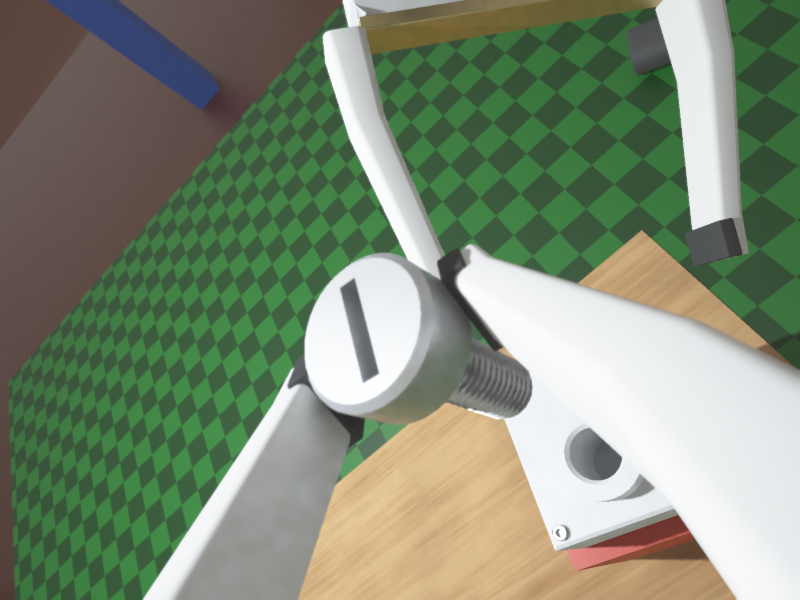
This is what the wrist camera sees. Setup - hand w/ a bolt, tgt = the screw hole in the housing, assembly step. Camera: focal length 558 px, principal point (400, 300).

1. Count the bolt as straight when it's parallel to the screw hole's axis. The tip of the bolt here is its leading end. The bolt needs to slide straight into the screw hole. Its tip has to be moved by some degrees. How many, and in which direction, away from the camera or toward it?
3.2 degrees, away from the camera.

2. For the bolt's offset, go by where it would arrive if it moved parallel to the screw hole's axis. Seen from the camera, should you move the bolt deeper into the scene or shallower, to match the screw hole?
Shallower

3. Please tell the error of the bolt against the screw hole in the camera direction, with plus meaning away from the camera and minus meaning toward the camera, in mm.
+13 mm

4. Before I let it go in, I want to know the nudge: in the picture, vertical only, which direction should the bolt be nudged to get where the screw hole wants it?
Down

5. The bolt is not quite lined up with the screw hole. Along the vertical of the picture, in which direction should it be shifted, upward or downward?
Downward

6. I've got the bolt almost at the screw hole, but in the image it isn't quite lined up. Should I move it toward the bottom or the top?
bottom
